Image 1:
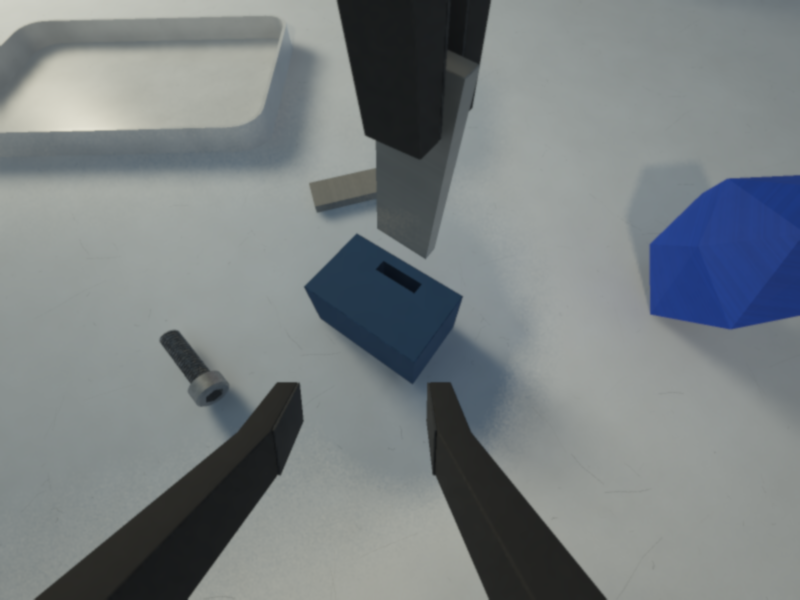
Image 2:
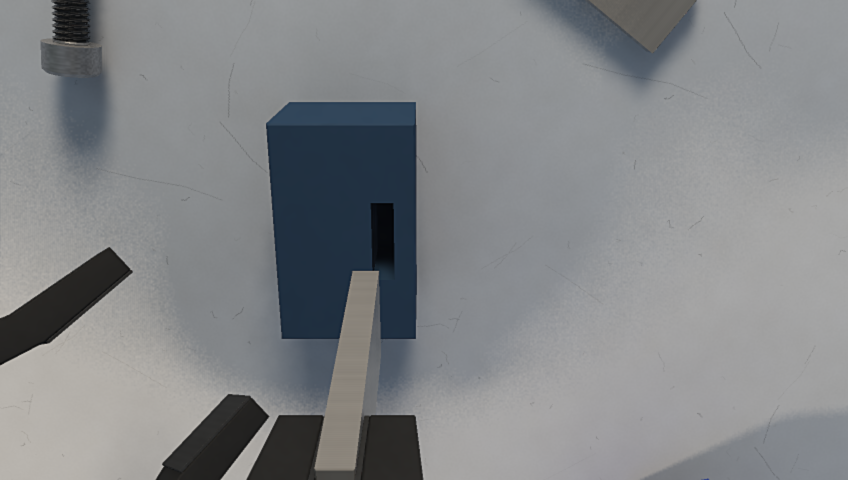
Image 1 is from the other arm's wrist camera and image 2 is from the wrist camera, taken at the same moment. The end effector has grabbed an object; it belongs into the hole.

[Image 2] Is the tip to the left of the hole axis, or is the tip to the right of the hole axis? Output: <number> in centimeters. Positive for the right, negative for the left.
-0.1
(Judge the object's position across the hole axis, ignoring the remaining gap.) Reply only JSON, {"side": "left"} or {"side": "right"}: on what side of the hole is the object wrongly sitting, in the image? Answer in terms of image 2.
{"side": "left"}
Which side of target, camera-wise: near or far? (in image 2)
Far.
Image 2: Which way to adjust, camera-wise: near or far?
Near.
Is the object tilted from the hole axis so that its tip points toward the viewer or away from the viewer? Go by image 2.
toward
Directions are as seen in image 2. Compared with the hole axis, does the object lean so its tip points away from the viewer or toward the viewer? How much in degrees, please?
toward, 4°
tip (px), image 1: (405, 238)
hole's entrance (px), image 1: (398, 276)
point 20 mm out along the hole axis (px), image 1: (397, 250)
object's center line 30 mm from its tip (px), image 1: (412, 176)
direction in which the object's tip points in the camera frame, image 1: [-0.05, 0.43, 0.90]
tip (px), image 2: (367, 313)
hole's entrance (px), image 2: (382, 242)
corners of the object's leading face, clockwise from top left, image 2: (352, 270), (378, 270), (381, 353), (356, 353)
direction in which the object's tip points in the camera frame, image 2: [0.00, -0.41, 0.91]
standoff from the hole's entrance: 3.3 cm
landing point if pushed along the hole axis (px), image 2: (376, 260)
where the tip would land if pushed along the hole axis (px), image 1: (405, 285)
